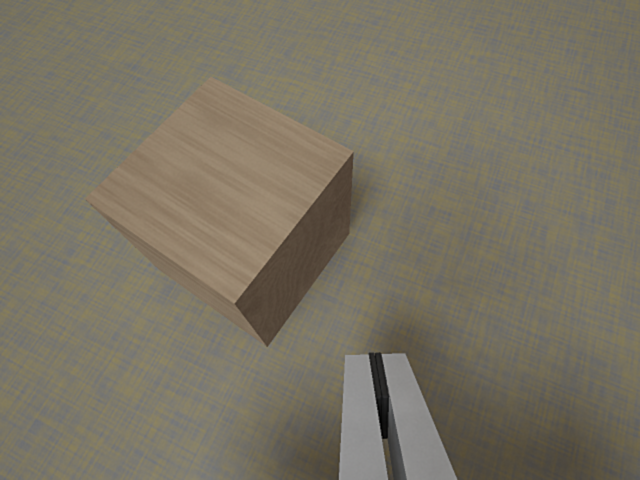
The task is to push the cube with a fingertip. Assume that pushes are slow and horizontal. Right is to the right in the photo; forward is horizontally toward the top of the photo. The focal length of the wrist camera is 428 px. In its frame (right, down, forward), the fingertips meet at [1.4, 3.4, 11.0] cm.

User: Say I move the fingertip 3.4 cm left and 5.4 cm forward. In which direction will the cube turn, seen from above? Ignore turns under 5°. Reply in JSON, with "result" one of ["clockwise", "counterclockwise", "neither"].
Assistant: {"result": "counterclockwise"}

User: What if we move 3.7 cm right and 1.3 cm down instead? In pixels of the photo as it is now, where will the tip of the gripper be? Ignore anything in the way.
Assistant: [502, 378]

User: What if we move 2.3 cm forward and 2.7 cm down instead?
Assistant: [364, 311]

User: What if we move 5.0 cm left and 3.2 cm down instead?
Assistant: [212, 387]

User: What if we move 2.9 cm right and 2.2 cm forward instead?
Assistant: [476, 290]
